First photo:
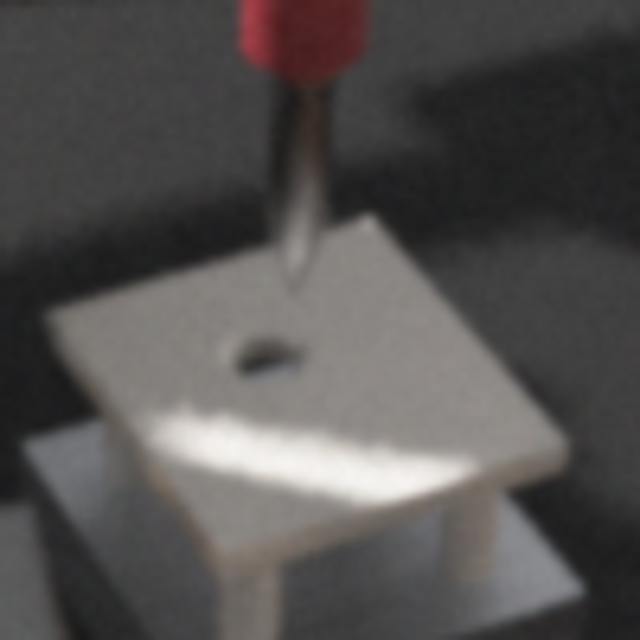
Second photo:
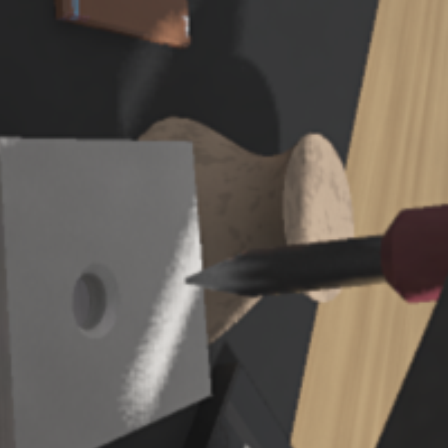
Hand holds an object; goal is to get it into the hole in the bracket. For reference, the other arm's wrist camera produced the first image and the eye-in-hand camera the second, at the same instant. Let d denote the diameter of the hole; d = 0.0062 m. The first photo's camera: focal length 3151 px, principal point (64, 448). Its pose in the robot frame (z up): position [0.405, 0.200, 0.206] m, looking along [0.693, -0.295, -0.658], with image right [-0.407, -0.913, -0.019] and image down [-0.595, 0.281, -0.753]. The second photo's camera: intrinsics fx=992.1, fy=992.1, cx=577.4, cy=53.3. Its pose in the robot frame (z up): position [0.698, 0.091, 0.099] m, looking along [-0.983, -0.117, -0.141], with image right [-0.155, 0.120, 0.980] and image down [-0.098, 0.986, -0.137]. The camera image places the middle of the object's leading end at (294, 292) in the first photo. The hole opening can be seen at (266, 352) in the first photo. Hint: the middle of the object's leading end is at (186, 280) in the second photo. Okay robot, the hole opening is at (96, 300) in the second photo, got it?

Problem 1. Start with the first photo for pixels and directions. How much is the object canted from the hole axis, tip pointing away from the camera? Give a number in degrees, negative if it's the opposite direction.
0
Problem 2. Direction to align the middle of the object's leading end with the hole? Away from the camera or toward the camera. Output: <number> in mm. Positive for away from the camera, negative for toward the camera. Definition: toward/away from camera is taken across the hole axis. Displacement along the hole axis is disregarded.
2.5
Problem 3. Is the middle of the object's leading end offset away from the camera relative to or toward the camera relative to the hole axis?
toward
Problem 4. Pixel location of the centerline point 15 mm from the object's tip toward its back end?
(299, 150)
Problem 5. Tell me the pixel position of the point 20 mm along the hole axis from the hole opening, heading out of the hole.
(272, 169)
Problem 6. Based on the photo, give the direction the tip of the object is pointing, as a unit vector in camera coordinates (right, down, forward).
[0.02, 0.75, 0.66]
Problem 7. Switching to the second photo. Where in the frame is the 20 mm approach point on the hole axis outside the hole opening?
(267, 281)
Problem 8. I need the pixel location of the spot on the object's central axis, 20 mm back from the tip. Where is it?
(356, 261)
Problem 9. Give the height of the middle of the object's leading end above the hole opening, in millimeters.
8.8 mm
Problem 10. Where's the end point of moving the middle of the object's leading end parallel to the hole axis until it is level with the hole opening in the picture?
(114, 288)
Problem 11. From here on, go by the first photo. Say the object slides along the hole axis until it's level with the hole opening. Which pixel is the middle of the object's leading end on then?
(291, 370)
